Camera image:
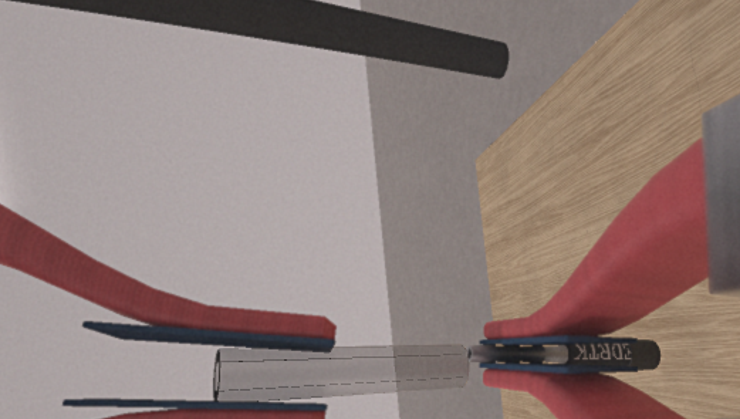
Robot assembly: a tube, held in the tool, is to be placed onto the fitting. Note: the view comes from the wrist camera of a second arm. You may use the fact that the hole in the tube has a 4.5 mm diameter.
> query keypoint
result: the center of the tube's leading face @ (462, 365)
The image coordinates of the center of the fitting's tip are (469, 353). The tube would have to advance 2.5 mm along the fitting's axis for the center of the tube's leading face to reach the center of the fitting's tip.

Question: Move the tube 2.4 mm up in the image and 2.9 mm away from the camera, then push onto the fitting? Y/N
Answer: No. Tilt the tube's tail end 2 degrees up in the image, pivoting on its leading end. Then make that move, and guide it straight on.
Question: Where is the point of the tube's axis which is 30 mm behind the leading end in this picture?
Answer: (288, 373)
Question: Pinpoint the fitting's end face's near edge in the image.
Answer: (472, 353)
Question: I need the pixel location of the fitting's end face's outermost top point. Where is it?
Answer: (469, 345)
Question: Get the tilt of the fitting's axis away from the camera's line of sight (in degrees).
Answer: 70 degrees
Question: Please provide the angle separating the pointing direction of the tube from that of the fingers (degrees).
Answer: 6 degrees
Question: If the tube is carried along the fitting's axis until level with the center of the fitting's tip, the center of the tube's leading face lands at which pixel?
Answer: (474, 365)
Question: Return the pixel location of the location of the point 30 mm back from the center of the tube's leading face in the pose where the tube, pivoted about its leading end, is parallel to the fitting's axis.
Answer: (288, 366)
